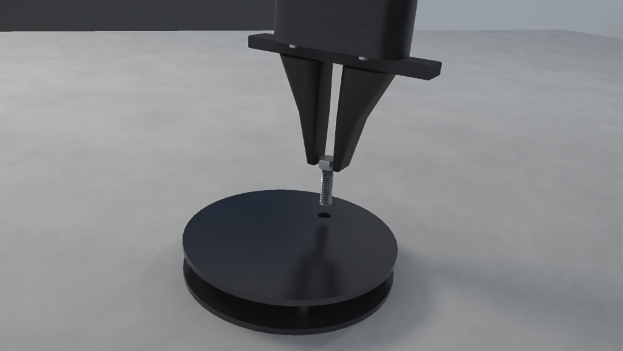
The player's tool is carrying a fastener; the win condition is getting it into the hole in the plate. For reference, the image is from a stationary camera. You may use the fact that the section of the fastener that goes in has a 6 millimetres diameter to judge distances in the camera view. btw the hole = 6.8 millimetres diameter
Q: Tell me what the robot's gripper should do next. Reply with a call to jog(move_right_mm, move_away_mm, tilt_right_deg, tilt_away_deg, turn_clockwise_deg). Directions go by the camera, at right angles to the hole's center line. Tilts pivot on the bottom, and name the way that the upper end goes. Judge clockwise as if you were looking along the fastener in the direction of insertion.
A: jog(0.0, 0.0, 1, -1, 0)
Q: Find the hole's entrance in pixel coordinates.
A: (324, 215)
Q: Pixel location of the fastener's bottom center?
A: (325, 203)
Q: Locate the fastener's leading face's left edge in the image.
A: (319, 203)
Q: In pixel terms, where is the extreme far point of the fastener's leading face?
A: (325, 201)
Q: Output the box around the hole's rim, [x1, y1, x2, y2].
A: [317, 212, 331, 218]
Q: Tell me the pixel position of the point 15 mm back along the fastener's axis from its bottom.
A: (327, 175)
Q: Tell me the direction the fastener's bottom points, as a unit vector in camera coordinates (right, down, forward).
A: [-0.05, 0.92, 0.38]
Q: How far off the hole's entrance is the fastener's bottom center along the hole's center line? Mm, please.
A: 6.8 mm
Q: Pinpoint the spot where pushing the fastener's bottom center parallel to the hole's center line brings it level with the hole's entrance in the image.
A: (324, 215)
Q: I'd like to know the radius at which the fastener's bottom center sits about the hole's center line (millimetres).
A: 0.1
